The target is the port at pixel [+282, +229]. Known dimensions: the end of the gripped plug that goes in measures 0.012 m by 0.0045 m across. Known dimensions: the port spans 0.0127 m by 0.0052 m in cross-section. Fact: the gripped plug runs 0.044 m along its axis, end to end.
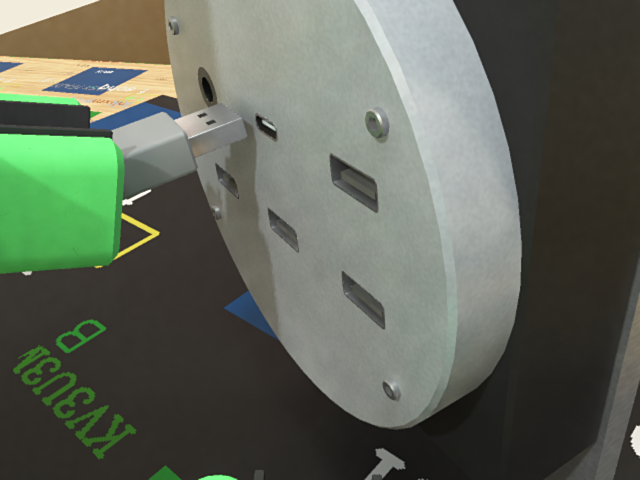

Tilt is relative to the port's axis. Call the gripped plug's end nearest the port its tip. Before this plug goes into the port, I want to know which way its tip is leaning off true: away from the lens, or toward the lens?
Toward the lens
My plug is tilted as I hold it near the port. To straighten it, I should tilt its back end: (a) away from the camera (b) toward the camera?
b
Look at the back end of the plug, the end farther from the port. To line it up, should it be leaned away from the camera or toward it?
Toward it
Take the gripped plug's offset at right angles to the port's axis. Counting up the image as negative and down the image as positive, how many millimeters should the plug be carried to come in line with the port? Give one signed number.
+25.5 mm
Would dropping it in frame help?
Yes
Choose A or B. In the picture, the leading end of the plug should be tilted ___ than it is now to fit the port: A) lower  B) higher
A
